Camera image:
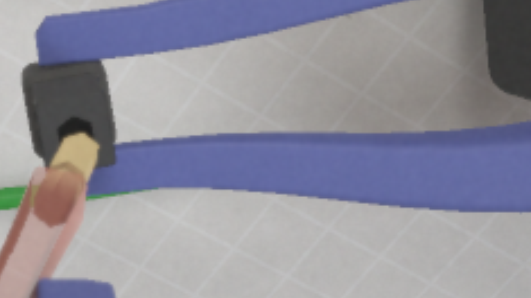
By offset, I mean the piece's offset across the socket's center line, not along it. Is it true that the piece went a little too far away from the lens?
No
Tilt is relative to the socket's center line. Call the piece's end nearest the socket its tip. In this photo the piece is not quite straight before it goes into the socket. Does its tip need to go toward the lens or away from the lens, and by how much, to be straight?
Away from the lens, 8°
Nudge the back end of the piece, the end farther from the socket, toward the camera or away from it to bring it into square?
Toward the camera
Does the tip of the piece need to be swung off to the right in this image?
No.
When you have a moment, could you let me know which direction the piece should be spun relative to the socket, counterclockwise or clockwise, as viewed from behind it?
Counterclockwise
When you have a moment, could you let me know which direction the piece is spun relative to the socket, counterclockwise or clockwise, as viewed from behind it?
Clockwise
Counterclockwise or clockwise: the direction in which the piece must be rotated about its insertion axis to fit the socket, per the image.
counterclockwise
